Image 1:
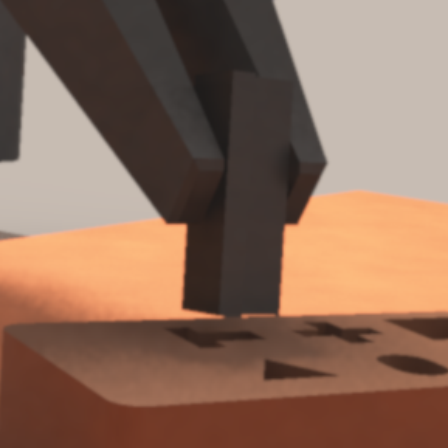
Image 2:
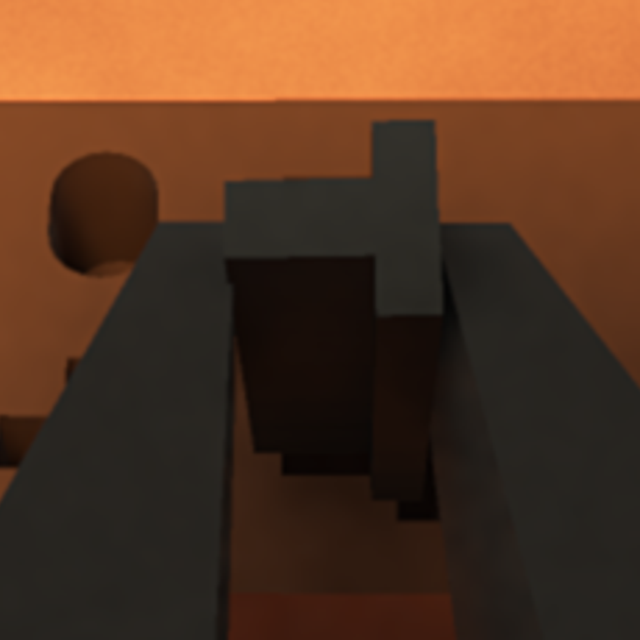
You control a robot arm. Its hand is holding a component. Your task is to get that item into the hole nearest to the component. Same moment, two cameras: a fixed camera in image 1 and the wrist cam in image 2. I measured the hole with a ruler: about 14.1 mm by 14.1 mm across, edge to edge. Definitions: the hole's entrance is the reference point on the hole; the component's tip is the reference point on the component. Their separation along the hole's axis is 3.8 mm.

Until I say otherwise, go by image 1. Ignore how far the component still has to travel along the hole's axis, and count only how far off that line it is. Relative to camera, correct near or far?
Near
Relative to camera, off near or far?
Far
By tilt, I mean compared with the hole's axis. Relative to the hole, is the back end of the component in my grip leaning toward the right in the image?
No
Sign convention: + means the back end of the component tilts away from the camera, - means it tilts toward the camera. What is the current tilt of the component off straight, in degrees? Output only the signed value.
+8
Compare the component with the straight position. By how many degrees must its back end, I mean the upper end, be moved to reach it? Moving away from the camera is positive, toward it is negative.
-8°
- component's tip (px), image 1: (236, 313)
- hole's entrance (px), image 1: (220, 336)
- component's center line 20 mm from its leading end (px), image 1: (243, 192)
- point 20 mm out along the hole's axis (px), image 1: (230, 216)
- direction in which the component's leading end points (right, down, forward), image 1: [-0.06, 1.00, 0.03]
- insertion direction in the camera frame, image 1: [-0.11, 0.98, 0.17]
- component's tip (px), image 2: (336, 421)
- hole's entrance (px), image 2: (365, 443)
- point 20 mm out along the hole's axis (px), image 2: (378, 321)
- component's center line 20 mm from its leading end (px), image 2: (333, 329)
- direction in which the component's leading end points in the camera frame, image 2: [0.07, 0.38, 0.92]
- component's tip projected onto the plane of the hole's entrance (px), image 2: (334, 442)
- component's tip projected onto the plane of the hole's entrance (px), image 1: (234, 336)
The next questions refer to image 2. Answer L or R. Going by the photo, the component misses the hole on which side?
L
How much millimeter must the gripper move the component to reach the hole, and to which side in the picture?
2.6 mm to the right
